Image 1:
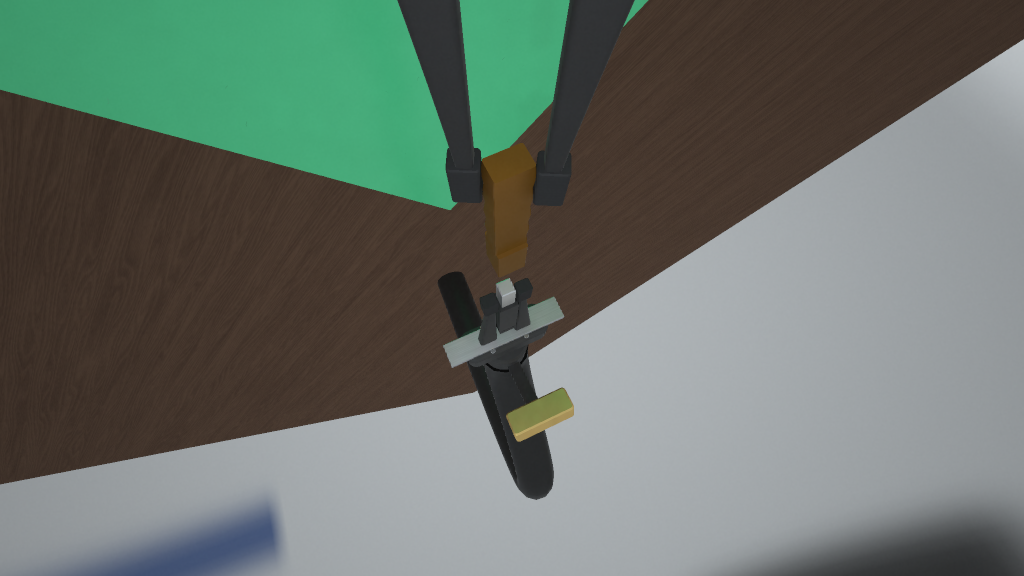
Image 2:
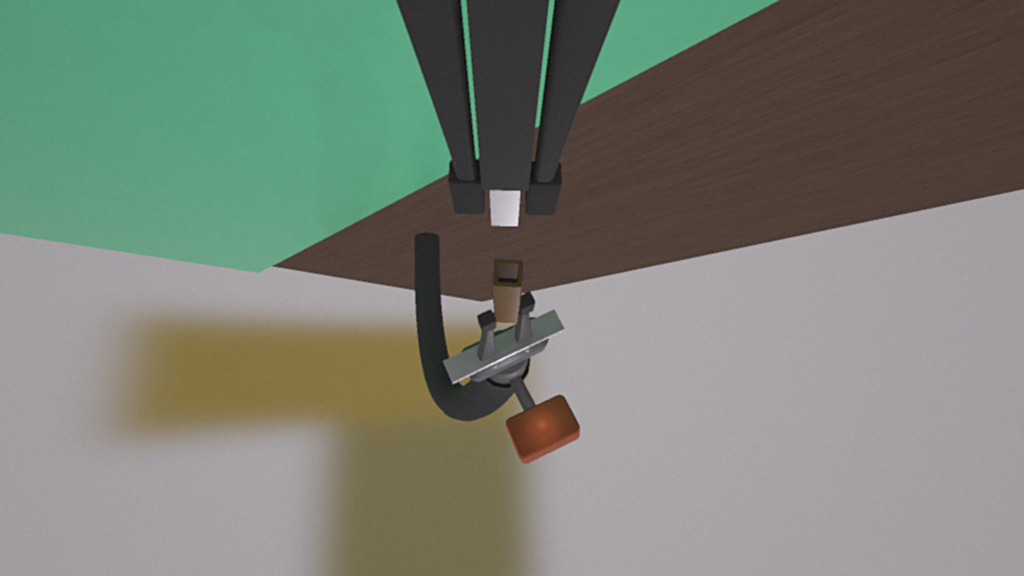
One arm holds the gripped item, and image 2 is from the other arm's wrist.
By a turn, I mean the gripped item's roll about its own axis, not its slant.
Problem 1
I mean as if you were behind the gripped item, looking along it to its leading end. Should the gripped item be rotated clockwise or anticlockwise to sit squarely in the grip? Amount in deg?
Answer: Clockwise, 28°
